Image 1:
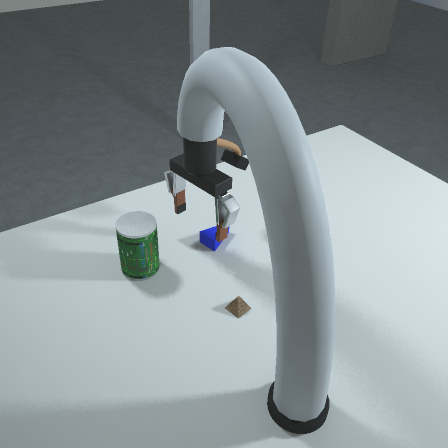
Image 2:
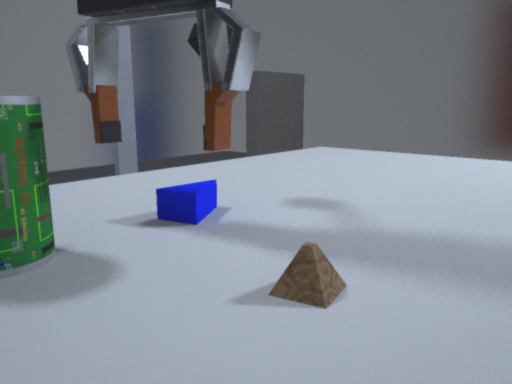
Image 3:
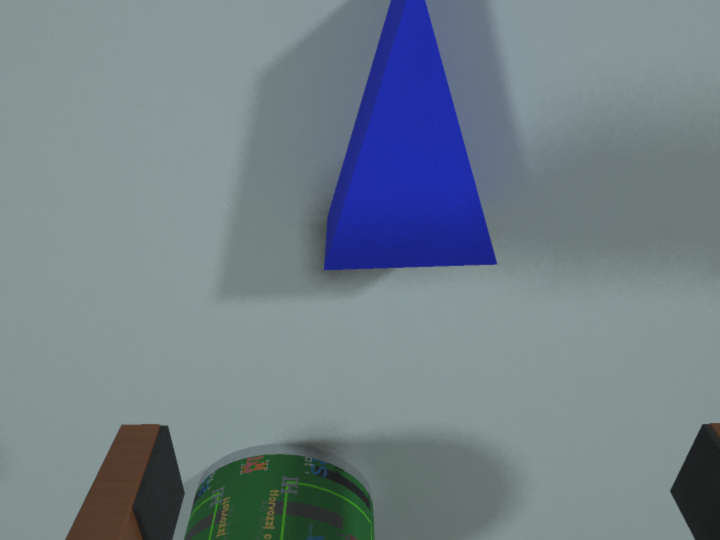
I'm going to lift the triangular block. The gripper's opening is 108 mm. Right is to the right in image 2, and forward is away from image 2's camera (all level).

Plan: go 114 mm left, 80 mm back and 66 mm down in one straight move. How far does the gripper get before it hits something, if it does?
About 139 mm
